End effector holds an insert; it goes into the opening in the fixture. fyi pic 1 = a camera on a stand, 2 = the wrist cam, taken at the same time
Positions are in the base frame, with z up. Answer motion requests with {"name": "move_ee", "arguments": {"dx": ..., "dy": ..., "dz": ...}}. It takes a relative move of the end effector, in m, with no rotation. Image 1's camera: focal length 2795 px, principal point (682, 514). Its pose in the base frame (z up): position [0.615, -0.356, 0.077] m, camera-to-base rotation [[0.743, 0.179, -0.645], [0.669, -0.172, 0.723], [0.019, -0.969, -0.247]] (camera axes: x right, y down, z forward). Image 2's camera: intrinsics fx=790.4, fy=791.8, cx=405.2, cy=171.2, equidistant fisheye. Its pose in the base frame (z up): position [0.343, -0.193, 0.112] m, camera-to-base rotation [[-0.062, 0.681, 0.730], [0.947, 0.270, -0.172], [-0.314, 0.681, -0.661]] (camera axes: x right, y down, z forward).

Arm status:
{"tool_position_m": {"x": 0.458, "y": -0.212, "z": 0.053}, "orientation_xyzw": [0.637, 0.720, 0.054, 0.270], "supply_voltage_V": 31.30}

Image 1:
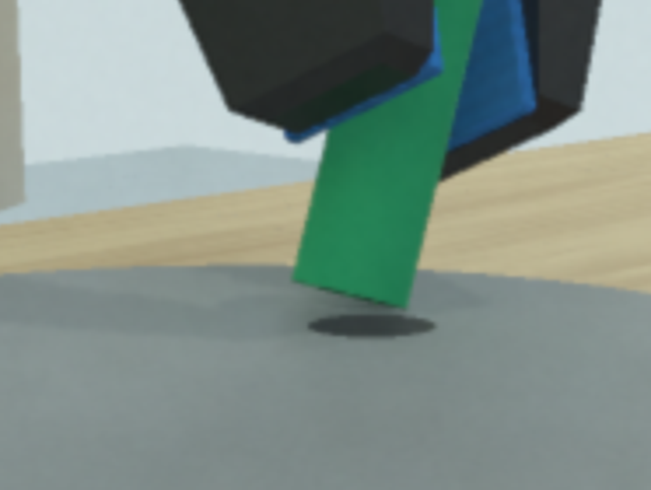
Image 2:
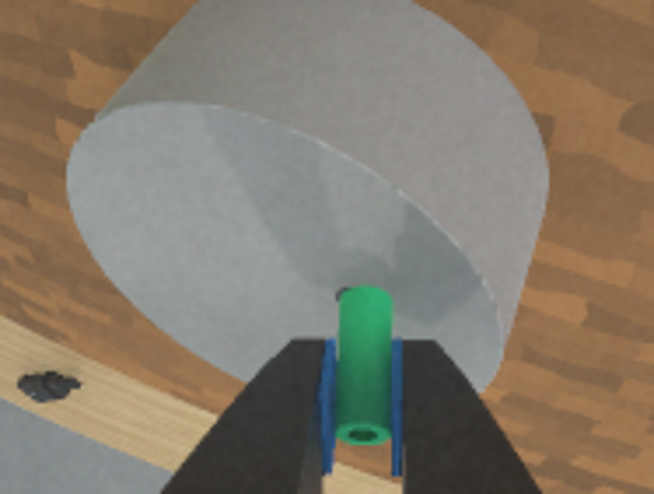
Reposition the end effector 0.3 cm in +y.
{"name": "move_ee", "arguments": {"dx": 0.000, "dy": 0.003, "dz": 0.000}}
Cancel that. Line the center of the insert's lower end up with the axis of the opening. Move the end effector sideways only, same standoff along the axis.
{"name": "move_ee", "arguments": {"dx": 0.004, "dy": -0.002, "dz": 0.000}}
